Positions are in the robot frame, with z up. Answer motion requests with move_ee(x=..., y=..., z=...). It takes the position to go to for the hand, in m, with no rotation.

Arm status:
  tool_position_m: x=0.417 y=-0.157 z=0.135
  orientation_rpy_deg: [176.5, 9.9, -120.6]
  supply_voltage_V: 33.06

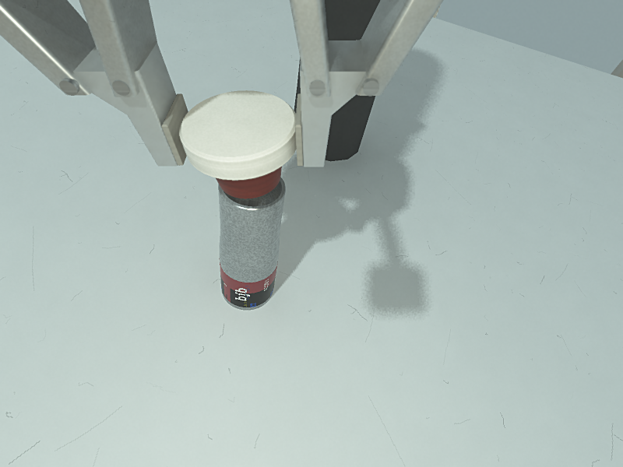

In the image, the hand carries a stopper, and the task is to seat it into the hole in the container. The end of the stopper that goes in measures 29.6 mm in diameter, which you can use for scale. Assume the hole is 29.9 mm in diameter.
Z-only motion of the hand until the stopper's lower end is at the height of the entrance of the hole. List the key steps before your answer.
Now at x=0.417 y=-0.157 z=0.135
Move by x=0.000 y=0.000 z=-0.024
x: 0.417 + 0.000 = 0.417
y: -0.157 + 0.000 = -0.157
z: 0.135 - 0.024 = 0.111
Answer: move_ee(x=0.417, y=-0.157, z=0.111)
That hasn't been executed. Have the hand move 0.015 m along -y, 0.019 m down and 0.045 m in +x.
move_ee(x=0.462, y=-0.172, z=0.116)
